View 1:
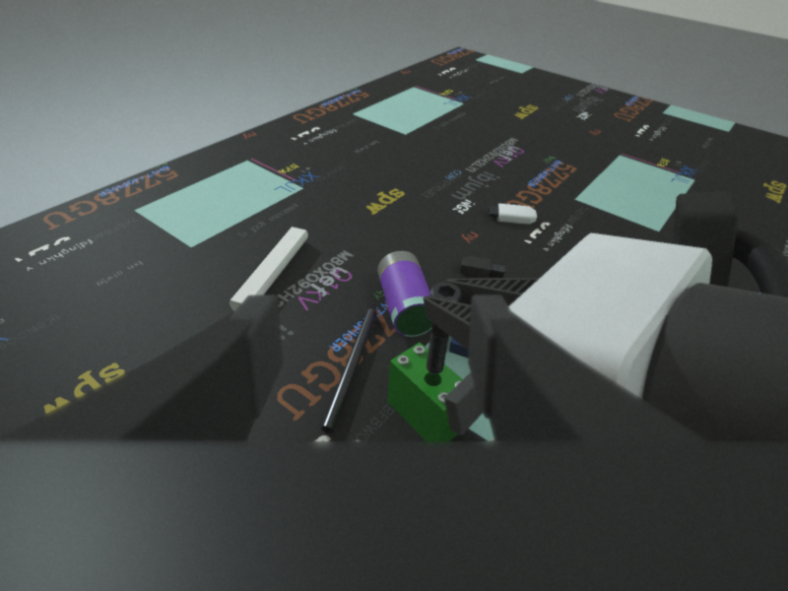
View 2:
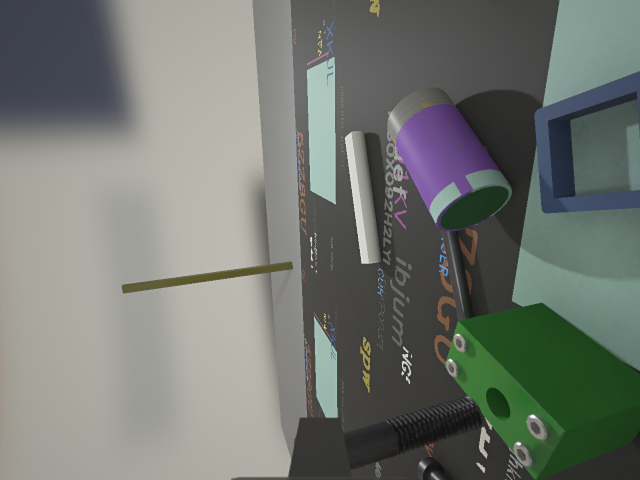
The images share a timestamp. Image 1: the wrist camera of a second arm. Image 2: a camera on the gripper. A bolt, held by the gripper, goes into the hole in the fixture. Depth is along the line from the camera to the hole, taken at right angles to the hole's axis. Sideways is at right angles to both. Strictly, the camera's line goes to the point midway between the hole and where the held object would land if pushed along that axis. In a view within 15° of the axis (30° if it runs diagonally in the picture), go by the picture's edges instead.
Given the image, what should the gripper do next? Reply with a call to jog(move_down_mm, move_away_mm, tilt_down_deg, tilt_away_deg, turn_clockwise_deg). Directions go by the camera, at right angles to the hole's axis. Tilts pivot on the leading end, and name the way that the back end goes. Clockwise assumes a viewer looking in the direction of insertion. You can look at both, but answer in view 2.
jog(0.0, 0.0, 0, 0, 0)

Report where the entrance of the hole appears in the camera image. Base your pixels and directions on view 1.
[433, 379]

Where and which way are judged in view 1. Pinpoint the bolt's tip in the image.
[434, 367]

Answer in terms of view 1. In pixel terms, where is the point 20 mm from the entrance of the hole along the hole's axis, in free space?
[436, 356]

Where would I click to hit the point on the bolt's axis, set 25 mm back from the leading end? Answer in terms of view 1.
[439, 337]

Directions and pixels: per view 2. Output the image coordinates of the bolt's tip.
[472, 411]

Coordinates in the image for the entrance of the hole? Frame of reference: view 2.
[497, 403]

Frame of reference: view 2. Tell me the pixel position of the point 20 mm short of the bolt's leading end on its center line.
[418, 428]

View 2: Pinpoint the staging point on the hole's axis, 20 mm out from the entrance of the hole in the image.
[446, 419]

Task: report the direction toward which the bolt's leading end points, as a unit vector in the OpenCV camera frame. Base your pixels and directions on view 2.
[0.95, -0.12, 0.30]

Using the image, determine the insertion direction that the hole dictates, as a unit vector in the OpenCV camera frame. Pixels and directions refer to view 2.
[0.95, -0.12, 0.30]

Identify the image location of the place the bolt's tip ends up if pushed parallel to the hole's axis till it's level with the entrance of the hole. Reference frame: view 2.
[497, 404]

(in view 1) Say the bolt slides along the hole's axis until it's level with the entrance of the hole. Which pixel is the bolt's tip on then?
[433, 379]
